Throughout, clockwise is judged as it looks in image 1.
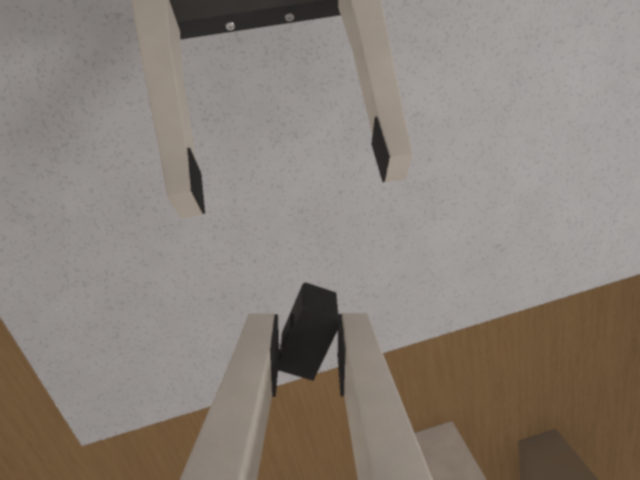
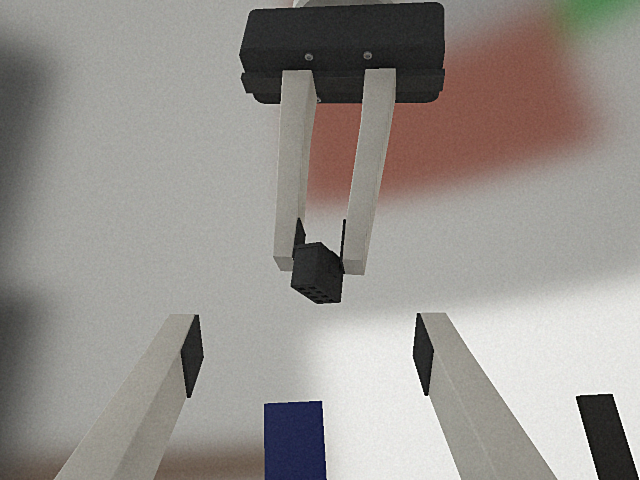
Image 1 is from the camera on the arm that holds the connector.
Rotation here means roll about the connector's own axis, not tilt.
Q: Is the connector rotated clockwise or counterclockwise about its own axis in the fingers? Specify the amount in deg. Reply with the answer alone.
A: clockwise, 21 degrees
